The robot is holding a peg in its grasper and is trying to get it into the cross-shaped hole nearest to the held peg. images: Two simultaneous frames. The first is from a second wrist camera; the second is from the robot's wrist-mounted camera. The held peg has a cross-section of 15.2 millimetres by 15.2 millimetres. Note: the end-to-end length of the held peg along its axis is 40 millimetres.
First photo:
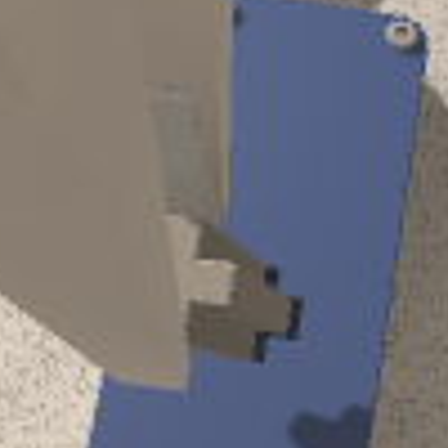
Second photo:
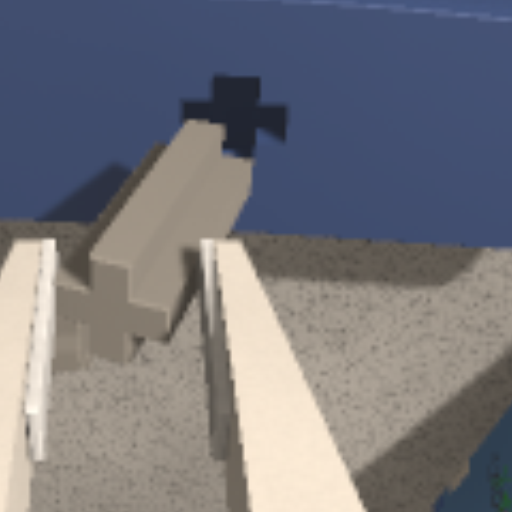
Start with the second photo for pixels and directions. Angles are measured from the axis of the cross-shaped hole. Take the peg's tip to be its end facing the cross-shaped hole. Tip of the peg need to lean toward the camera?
Yes
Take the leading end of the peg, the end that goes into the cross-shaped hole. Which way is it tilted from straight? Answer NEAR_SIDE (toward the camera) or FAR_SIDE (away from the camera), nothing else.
FAR_SIDE
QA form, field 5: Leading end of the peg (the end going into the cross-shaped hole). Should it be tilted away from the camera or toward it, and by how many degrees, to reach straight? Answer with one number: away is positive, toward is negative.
-8°
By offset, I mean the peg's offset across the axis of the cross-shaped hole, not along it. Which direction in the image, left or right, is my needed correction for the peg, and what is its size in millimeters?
Right, 4 mm
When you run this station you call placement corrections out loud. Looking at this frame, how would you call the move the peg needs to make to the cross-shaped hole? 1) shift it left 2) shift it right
2
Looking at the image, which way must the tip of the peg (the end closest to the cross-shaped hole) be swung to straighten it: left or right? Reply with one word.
left
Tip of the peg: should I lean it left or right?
Left.
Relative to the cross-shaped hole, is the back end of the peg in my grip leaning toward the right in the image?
No
